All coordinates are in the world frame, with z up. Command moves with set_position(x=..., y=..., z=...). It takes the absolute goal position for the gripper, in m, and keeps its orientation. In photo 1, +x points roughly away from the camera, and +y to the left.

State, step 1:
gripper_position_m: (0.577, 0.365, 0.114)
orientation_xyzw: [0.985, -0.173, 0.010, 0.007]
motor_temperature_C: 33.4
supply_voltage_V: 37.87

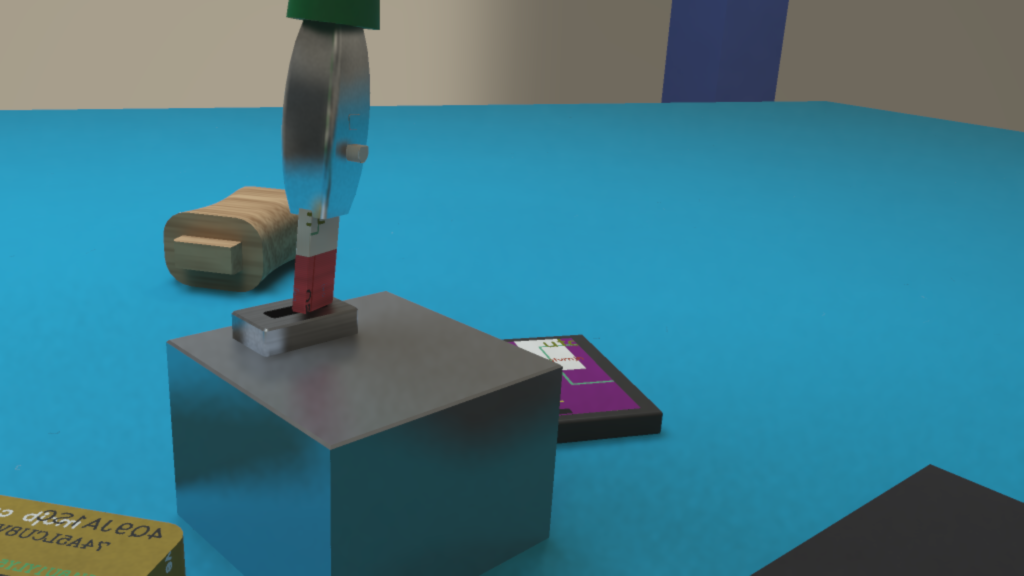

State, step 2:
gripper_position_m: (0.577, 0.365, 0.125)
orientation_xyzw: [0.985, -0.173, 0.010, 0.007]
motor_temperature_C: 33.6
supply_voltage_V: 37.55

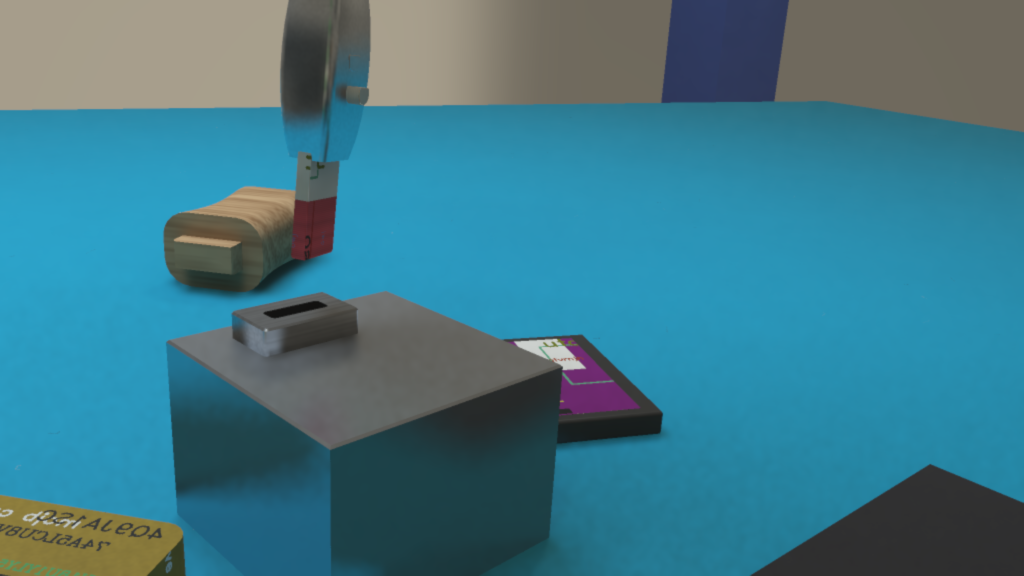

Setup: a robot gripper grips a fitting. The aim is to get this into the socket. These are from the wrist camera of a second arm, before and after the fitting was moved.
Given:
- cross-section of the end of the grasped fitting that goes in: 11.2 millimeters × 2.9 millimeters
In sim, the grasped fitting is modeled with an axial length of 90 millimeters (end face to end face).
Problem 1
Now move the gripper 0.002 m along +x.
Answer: set_position(x=0.579, y=0.365, z=0.125)

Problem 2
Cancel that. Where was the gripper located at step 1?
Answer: (0.577, 0.365, 0.114)

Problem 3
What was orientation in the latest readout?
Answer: [0.985, -0.173, 0.010, 0.007]
